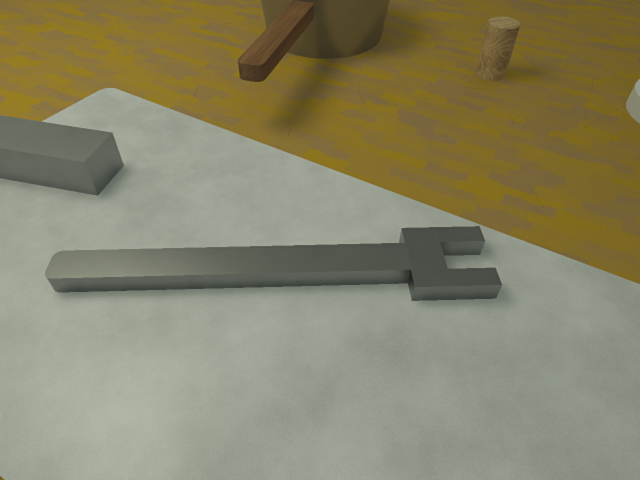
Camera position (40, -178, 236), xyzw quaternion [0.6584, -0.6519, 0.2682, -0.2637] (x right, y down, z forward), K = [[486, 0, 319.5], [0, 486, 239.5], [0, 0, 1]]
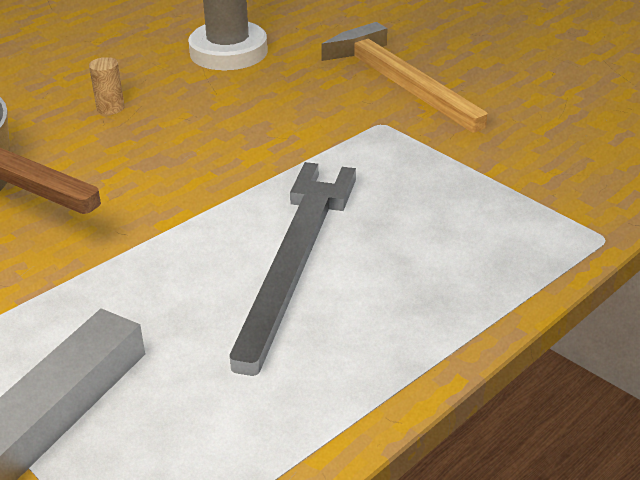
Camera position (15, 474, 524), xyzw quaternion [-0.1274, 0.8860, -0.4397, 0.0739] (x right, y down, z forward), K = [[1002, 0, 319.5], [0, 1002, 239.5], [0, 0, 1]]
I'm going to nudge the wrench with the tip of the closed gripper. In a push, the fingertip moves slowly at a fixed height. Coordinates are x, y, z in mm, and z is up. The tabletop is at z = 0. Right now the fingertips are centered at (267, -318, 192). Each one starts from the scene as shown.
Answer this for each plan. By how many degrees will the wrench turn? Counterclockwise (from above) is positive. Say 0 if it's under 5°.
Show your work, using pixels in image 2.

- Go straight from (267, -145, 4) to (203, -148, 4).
Center of mass: (295, 248)
Path: (258, 257) to (333, 268)
Looking along the push, its line passes 16 mm right of the center of mass.
Pushing on the right turns it counterclockwise.
Answer: 25

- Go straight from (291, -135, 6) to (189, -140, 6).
Center of mass: (295, 248)
Path: (227, 257) to (346, 274)
Looking along the push, its line passes 24 mm right of the center of mass.
Pushing on the right turns it counterclockwise.
Answer: 31

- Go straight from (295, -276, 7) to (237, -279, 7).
Center of mass: (295, 248)
Path: (277, 168) to (337, 175)
Looking along the push, its line passes 117 mm left of the center of mass.
Pushing on the left turns it clockwise.
Answer: -13

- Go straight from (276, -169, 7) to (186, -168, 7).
Center of mass: (295, 248)
Path: (258, 236) to (358, 254)
Looking along the push, its line passes 6 mm left of the center of mass.
Pushing on the left turns it clockwise.
Answer: -28

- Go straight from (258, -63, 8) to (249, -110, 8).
Center of mass: (295, 248)
Path: (234, 317) to (265, 283)
Looking along the push, its line passes 1 mm right of the center of mass.
That leaves almost no lever to turn it.
Answer: 0

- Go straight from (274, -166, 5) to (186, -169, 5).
Center of mass: (295, 248)
Path: (259, 241) to (358, 255)
Looking along the push, its line passes 5 mm left of the center of mass.
Pushing on the left turns it clockwise.
Answer: -27
